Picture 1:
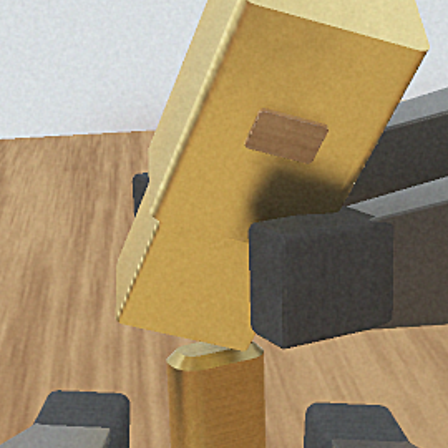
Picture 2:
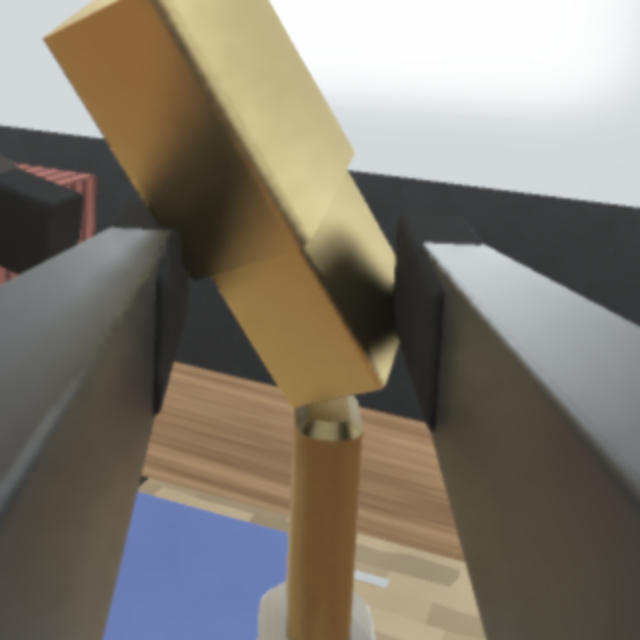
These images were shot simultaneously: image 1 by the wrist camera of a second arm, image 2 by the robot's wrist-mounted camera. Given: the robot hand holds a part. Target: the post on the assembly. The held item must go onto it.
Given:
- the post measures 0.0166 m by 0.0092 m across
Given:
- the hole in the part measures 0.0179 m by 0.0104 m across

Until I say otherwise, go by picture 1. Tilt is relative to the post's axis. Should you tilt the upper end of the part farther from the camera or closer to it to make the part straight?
farther
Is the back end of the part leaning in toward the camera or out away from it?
toward
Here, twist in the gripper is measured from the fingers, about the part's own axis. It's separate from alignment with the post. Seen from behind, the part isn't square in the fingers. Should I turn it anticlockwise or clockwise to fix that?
anticlockwise
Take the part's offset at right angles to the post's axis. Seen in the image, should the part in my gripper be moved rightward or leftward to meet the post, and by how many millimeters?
Rightward, 5 mm
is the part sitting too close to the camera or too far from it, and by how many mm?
too far from the camera, 2 mm
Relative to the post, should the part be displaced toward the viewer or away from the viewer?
Toward the viewer
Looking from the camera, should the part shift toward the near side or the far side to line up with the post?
Near side
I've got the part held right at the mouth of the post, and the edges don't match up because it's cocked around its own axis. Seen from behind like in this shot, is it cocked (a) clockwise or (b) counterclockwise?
a
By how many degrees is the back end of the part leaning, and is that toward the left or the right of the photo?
21°, toward the right.
